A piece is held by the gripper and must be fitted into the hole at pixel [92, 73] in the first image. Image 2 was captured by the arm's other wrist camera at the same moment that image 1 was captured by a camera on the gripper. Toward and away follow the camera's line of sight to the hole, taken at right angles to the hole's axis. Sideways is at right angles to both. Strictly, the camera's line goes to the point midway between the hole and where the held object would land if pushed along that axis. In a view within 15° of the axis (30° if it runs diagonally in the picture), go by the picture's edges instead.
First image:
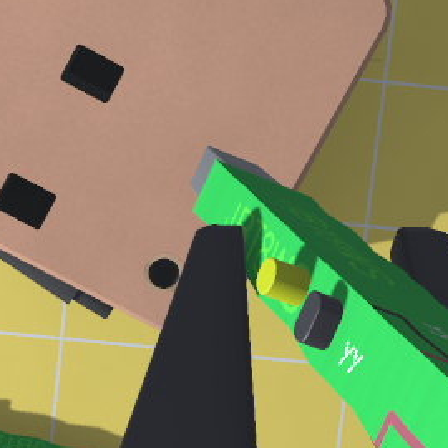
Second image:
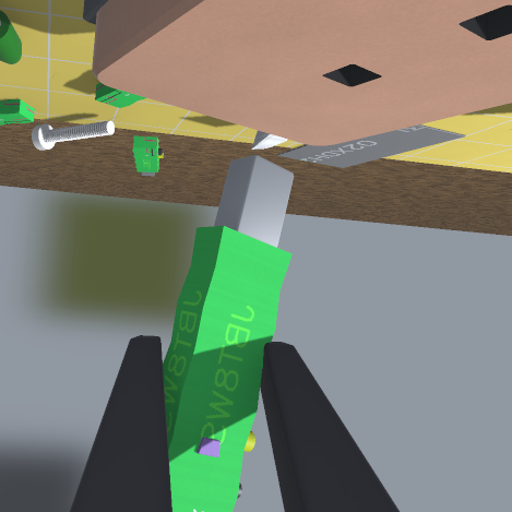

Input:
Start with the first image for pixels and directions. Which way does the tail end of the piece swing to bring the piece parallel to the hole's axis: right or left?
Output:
left
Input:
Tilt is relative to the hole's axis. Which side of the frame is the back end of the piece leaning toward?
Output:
Right
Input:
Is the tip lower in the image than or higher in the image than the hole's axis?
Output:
lower
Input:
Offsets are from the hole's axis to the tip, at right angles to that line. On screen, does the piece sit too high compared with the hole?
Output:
No
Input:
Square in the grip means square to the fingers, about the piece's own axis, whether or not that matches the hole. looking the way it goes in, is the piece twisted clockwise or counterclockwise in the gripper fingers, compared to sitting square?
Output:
clockwise
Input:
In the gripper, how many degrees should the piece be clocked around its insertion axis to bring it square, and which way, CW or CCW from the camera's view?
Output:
23.9° CCW
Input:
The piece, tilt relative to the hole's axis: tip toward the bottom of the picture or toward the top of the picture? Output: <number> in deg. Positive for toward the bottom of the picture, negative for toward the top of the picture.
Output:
-2.9
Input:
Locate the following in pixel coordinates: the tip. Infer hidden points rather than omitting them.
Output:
[223, 175]
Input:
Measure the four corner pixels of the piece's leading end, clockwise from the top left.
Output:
[207, 145], [257, 166], [240, 204], [189, 185]
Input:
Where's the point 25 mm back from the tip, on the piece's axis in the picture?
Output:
[279, 229]
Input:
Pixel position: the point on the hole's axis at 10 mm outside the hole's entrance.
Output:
[87, 79]
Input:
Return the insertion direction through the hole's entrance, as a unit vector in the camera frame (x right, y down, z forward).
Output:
[-0.01, -0.08, 1.00]
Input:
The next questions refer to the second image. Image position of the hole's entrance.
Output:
[351, 76]
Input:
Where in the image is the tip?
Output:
[262, 166]
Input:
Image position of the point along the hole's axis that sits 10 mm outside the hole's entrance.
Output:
[351, 120]
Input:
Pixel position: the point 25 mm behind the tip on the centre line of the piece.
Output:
[230, 297]
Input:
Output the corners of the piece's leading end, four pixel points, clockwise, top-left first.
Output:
[231, 160], [255, 154], [293, 173], [267, 178]
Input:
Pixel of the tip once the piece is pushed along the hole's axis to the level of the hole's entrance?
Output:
[267, 37]
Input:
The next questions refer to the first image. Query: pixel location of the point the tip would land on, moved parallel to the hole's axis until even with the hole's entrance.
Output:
[212, 144]
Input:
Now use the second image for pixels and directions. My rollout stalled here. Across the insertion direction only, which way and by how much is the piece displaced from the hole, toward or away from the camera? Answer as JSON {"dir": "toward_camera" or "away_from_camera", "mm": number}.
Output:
{"dir": "toward_camera", "mm": 21.2}
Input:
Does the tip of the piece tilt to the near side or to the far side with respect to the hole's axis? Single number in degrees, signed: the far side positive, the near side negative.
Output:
7.1
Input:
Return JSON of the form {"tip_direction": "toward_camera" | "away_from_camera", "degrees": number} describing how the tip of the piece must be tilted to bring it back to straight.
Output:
{"tip_direction": "toward_camera", "degrees": 7.1}
